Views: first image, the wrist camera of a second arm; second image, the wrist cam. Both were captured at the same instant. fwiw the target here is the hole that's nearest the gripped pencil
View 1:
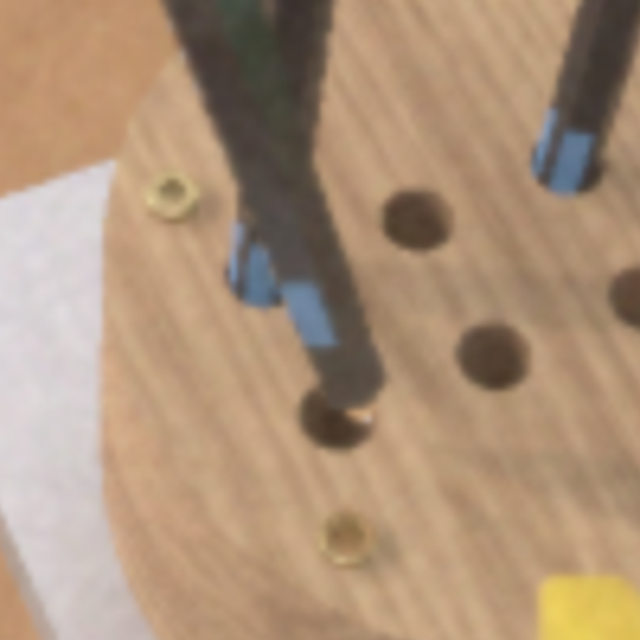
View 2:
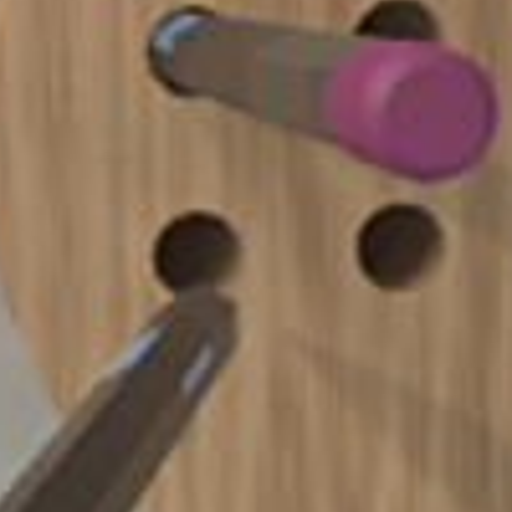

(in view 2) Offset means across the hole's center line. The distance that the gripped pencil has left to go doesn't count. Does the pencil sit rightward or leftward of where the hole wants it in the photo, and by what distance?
Rightward, 1.5 mm

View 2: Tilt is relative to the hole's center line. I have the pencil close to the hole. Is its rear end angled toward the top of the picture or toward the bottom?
Bottom

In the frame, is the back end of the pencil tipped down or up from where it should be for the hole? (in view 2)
down

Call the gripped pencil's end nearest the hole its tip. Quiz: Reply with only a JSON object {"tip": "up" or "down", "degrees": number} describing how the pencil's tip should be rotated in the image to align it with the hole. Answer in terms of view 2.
{"tip": "down", "degrees": 3}

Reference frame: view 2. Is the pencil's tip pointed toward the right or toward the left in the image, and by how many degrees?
Toward the right, 15°

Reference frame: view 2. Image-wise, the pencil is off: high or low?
Low

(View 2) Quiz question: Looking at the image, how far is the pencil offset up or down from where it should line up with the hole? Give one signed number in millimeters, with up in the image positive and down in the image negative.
-3.7 mm

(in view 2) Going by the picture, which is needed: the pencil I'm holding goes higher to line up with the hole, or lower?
higher
